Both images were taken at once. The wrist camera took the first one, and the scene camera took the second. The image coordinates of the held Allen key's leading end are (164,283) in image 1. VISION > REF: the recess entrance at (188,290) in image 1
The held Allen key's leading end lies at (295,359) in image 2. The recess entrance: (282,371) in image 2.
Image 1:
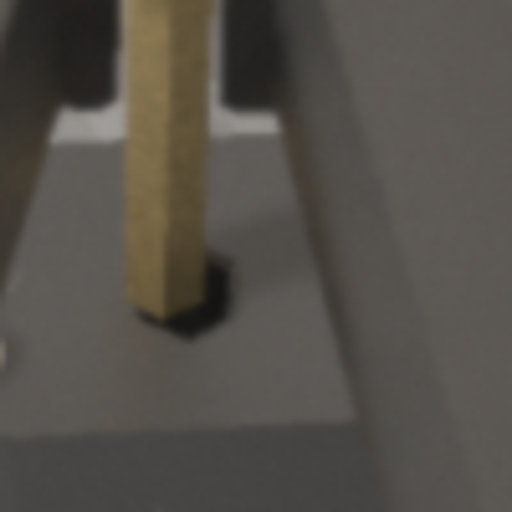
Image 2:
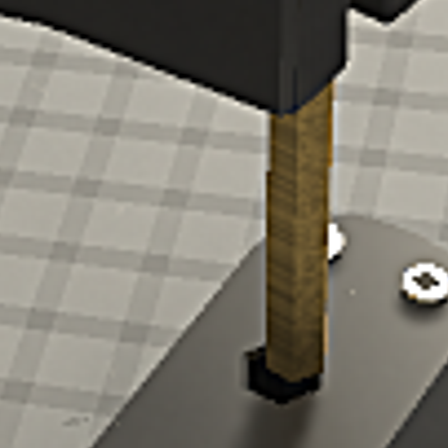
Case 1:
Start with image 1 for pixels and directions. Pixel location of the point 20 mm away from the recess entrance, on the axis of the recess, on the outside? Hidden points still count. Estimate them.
(202,100)
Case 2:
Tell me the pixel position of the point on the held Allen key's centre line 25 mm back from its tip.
(169,28)
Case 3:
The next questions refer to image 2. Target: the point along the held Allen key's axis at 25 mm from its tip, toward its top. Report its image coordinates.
(300,135)
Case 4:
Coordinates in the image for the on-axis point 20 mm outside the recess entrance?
(275,195)
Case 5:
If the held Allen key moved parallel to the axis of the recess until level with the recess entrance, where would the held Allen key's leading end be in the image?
(295,361)
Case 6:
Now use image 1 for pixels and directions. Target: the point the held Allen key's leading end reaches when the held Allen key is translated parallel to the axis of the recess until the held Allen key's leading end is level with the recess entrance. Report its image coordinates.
(163,285)
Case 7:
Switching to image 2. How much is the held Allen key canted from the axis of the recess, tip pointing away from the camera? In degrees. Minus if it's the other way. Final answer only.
0
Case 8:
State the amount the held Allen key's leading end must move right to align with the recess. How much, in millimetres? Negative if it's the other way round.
-1
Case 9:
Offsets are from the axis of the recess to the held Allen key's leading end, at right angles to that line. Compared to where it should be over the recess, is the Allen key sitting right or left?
right
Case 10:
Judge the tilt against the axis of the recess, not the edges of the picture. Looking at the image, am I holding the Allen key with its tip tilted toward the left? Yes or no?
Yes
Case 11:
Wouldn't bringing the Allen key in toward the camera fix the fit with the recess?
Yes
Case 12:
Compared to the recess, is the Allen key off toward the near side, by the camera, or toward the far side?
Toward the far side, 1 mm.
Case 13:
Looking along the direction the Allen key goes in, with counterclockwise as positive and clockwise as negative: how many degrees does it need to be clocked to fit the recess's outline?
5°
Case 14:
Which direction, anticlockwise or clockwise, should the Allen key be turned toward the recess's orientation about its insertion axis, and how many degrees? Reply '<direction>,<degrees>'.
anticlockwise,5
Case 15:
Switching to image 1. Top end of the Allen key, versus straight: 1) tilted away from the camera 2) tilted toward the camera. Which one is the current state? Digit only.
1
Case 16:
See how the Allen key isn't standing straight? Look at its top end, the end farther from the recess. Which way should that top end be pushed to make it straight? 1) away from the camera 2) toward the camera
2
